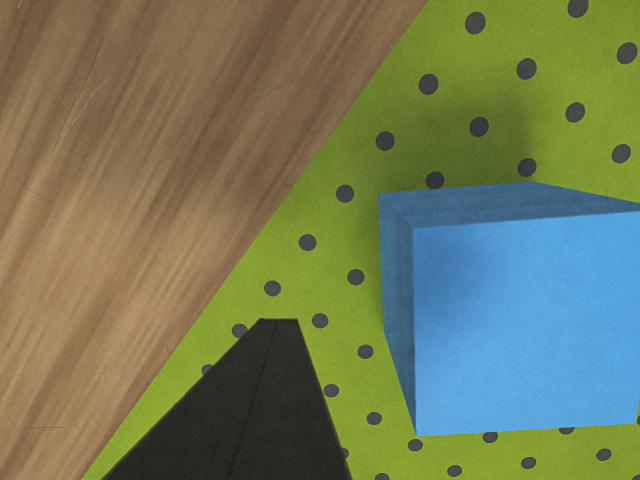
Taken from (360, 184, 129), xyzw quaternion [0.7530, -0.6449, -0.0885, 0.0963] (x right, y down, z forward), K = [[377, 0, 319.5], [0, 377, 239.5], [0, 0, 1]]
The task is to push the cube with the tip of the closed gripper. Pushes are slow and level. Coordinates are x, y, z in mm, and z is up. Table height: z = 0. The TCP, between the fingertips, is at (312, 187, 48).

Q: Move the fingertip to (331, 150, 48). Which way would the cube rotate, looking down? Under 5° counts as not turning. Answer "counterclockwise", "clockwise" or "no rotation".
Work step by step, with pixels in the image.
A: The push goes from (280, 339) to (447, 287).
In the image, it goes mostly right.
The center of mass is at (483, 288). Projected to the push's height, it's at (521, 323).
The push's line passes above the center of mass.
Pushing right, above the center of mass, turns it clockwise.
Answer: clockwise
